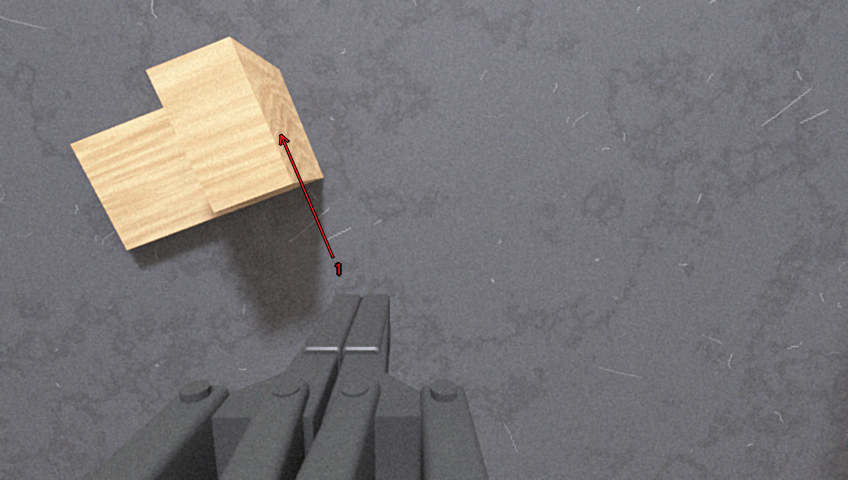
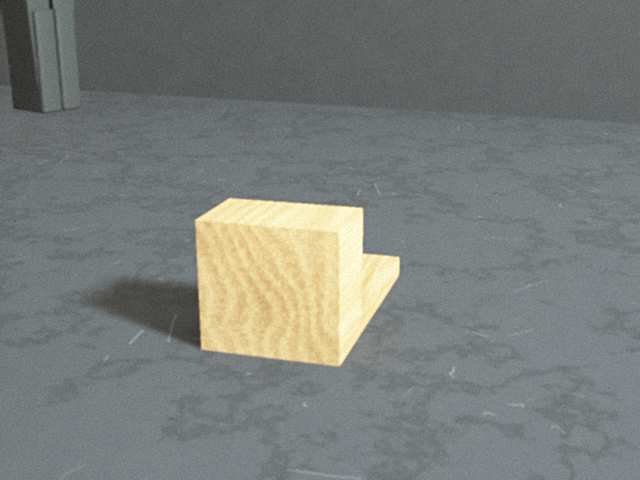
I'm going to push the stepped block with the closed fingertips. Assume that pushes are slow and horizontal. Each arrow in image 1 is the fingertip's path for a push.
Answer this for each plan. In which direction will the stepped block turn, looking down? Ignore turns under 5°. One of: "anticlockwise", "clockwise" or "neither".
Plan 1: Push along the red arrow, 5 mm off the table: anticlockwise
